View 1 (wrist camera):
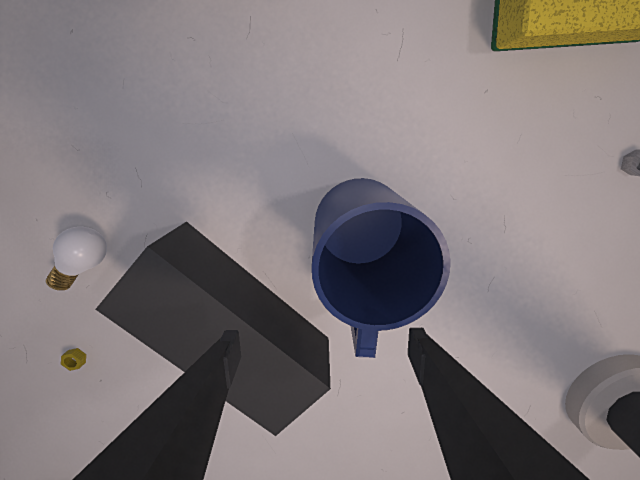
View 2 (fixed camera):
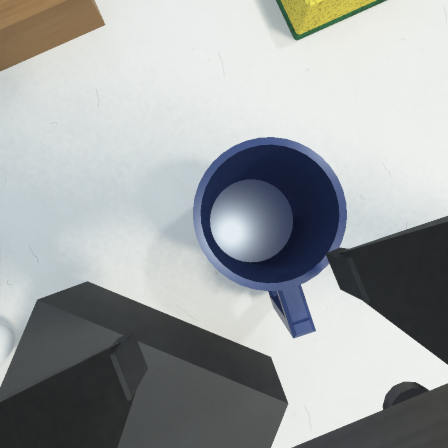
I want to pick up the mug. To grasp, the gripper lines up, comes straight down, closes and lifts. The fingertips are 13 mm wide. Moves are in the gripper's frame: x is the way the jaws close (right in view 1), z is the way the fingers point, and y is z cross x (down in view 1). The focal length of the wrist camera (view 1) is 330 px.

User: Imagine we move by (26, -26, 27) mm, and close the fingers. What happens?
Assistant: It's held firmly, and lifts cleanly.

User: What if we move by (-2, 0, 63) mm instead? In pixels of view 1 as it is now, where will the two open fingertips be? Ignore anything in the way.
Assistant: (259, 287) and (381, 285)

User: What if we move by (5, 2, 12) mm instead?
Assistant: (255, 333) and (411, 331)
